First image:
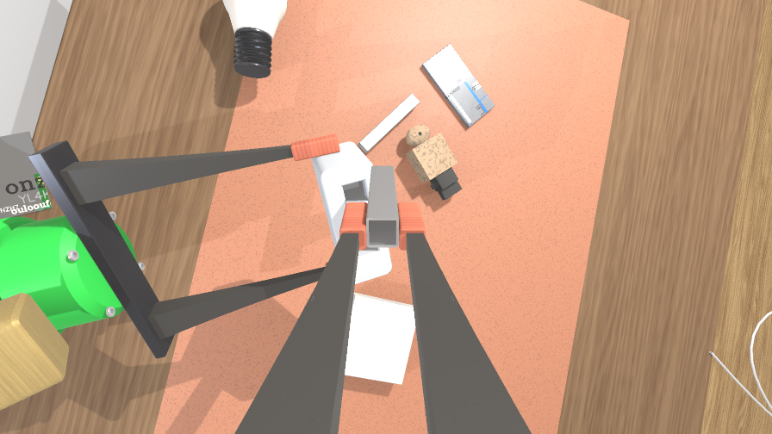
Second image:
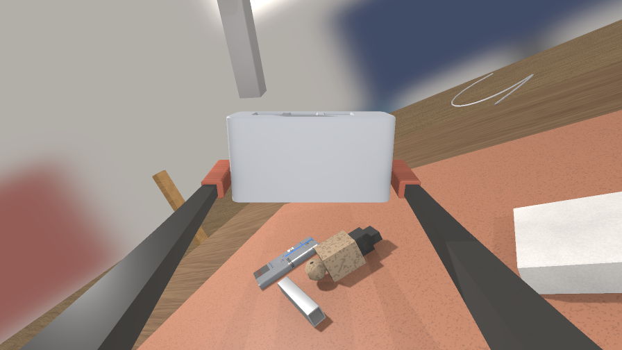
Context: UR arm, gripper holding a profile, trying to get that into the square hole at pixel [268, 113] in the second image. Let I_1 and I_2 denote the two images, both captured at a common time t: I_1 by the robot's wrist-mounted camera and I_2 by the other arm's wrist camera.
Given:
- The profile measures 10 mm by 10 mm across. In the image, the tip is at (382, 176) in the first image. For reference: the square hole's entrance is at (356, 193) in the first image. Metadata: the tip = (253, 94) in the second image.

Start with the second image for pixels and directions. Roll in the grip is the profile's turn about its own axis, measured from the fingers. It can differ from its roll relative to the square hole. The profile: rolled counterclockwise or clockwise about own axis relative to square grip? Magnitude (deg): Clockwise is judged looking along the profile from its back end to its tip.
0 deg
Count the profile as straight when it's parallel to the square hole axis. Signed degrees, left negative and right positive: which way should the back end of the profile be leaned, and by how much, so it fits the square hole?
+8°
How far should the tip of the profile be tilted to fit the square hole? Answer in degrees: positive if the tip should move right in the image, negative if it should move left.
-8°
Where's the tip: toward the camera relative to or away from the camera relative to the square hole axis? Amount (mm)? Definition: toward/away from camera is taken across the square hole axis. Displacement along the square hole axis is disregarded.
Away, 13.5 mm
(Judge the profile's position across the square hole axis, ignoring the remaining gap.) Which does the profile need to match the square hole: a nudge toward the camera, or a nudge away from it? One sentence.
It needs a nudge toward the camera.
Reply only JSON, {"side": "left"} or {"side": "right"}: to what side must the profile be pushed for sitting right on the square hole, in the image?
{"side": "right"}
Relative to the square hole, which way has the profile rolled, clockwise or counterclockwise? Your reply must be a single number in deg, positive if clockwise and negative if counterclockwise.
10
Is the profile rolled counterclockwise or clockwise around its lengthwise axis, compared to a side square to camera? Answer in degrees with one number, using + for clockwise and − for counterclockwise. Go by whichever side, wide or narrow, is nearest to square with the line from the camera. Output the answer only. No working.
22
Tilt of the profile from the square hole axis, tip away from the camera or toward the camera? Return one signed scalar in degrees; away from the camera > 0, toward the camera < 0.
15
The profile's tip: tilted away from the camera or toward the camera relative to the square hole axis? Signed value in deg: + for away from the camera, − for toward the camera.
15
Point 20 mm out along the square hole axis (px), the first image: (366, 211)
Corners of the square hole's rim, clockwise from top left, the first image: (342, 186), (364, 180), (368, 200), (347, 206)
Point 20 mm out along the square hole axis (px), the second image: (266, 63)
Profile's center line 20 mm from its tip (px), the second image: (243, 47)
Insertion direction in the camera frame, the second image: [0.00, 0.96, 0.28]
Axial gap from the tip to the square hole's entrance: 7.4 mm
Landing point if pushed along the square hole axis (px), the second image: (254, 110)
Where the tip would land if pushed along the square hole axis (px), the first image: (378, 171)
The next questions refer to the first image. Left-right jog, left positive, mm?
10.9 mm
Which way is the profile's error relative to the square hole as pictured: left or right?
Right
